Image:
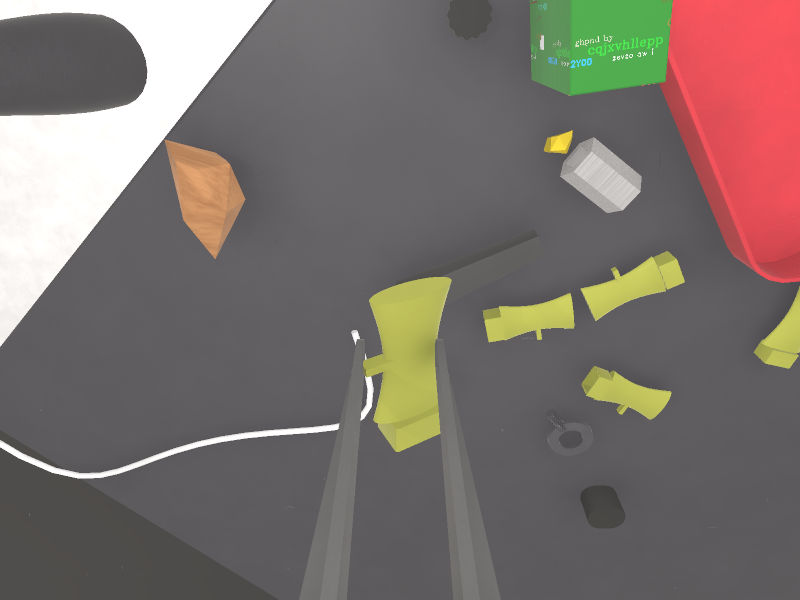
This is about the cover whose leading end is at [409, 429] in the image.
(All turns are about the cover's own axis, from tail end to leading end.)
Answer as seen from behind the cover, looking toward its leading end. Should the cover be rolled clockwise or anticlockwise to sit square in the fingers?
clockwise
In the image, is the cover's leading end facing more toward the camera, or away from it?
away
